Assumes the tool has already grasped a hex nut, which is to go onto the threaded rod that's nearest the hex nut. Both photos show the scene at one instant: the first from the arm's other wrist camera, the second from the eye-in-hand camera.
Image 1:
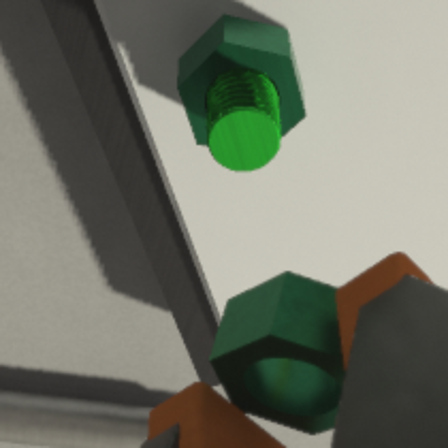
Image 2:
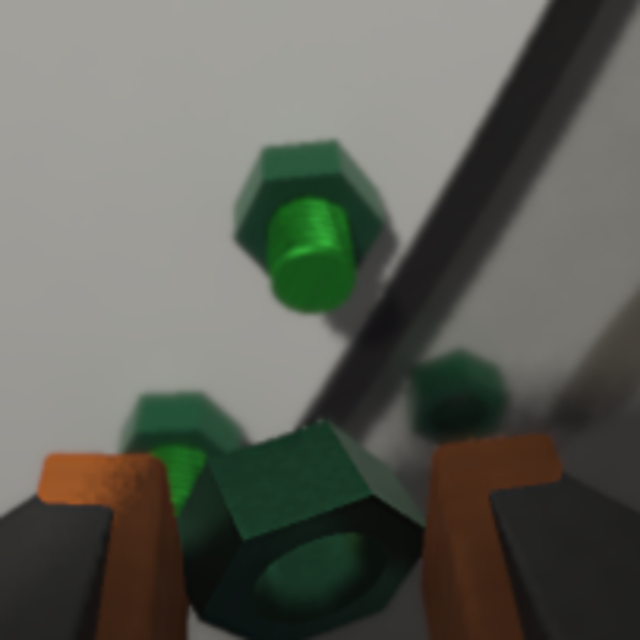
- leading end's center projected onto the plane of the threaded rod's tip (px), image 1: (292, 148)
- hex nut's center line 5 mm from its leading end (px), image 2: (308, 558)
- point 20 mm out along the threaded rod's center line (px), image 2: (325, 447)
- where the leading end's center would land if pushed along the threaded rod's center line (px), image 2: (273, 248)
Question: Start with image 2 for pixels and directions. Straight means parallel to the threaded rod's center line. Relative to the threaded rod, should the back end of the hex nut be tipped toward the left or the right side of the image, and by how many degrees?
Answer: Toward the left side, 19 degrees
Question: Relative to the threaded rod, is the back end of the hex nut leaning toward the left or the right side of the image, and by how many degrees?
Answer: Toward the right side, 19 degrees
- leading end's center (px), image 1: (308, 323)
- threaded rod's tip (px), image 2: (312, 283)
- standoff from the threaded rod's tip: 28.3 mm
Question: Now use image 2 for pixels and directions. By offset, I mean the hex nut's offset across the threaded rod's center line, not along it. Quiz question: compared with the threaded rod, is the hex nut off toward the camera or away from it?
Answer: Toward it
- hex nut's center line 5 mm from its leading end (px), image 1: (297, 370)
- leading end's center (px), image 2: (278, 501)
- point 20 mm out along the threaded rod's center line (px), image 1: (248, 258)
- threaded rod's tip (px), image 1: (243, 141)
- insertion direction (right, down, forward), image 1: [0.00, -0.70, 0.71]
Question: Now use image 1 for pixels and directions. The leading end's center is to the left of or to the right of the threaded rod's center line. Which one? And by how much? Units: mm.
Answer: right, 5.0 mm
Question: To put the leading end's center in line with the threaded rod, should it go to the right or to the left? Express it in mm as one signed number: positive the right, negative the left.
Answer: -5.0
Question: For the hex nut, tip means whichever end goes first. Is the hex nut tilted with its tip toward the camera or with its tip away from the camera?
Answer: It's tilted 12° with its tip toward the camera.
